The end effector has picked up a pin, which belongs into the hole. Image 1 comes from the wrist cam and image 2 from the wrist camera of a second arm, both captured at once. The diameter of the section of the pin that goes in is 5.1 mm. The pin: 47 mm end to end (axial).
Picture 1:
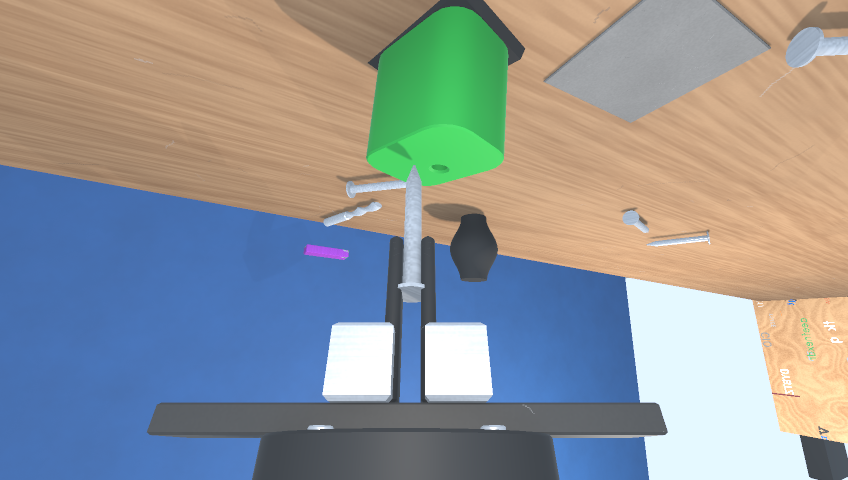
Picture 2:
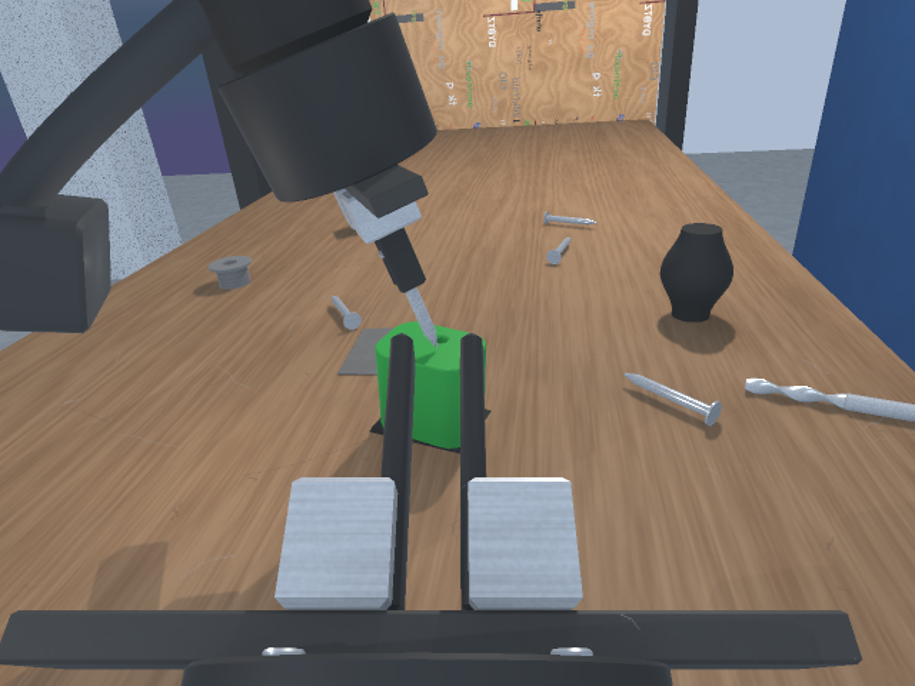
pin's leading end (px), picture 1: (414, 165)
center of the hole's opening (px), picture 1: (439, 169)
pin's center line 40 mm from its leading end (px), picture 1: (412, 272)
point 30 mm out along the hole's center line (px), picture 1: (431, 253)
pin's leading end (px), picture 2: (436, 347)
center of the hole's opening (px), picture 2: (440, 339)
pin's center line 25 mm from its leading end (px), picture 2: (413, 296)
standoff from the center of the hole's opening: 2 mm
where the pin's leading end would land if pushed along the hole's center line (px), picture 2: (436, 350)
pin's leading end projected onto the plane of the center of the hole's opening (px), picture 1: (414, 161)
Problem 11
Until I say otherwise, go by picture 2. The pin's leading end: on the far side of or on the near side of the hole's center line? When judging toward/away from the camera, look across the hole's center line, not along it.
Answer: near side
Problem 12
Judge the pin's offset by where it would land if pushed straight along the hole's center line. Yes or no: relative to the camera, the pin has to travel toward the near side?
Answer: No
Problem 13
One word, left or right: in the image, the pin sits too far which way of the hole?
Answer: left
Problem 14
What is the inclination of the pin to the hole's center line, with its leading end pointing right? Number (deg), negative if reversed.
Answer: 19.7
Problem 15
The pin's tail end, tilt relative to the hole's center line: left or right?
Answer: left
